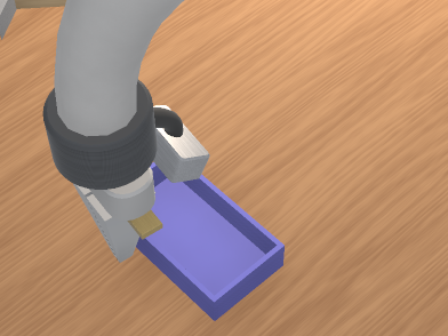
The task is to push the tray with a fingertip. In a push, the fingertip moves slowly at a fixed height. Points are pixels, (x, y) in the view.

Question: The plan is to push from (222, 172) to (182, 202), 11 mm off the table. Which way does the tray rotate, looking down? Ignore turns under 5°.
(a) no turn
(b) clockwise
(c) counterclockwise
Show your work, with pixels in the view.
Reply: In the view, it goes mostly left.
The center of mass is at (192, 235).
The push's line passes above the center of mass.
Pushing left, above the center of mass, turns it counterclockwise.
Answer: c
